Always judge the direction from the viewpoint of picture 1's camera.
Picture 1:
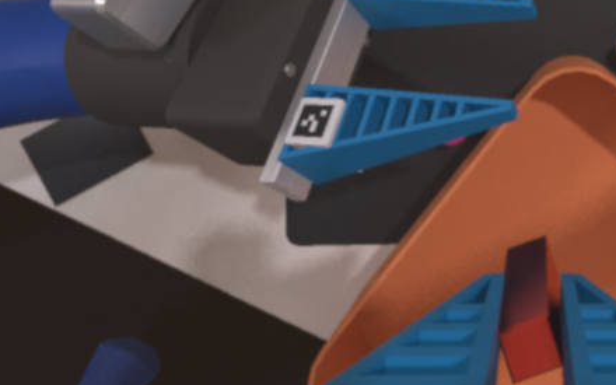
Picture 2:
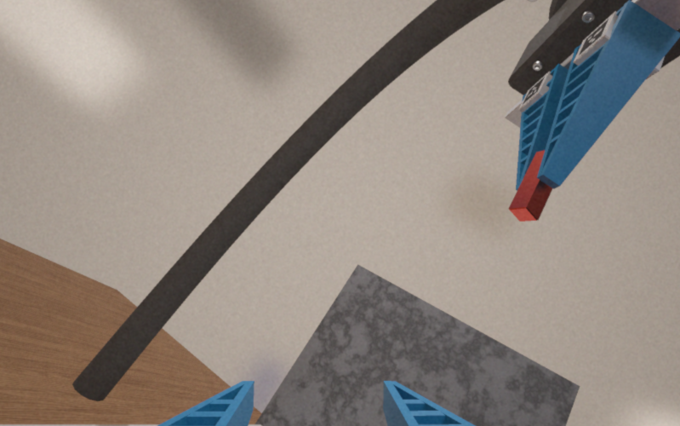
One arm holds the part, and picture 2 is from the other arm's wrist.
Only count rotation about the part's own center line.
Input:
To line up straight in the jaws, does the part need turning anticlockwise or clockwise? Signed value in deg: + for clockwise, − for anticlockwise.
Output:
19

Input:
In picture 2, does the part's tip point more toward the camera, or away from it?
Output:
toward
